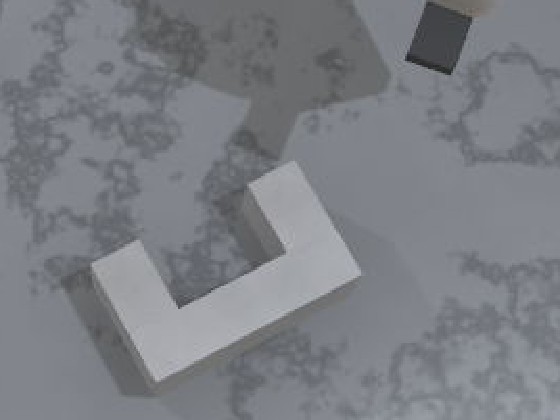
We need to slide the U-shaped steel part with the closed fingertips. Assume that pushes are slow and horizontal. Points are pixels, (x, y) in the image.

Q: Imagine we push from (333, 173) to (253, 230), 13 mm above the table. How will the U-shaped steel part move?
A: It slides, and turns counterclockwise by about 15° (seen from above).
